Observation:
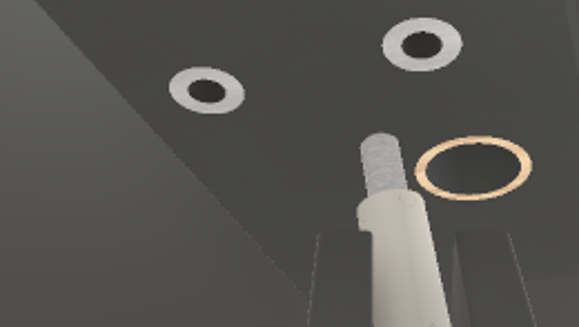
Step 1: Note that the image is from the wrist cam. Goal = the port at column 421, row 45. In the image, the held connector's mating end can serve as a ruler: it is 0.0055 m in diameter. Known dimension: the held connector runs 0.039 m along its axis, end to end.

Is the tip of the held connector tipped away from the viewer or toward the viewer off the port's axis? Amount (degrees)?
0°

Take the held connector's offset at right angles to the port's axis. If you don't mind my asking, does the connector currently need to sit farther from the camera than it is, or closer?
closer

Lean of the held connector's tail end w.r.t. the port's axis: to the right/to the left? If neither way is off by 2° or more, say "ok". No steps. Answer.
Right
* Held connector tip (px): [378, 140]
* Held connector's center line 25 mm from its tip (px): [408, 307]
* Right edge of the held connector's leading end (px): [391, 138]
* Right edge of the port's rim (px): [442, 44]
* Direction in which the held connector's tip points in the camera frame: [-0.14, -0.73, 0.66]
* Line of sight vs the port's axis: 48°
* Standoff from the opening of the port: 0.0082 m
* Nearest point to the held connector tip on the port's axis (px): [424, 91]
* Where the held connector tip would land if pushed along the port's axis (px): [378, 95]
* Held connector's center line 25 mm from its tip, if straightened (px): [379, 309]
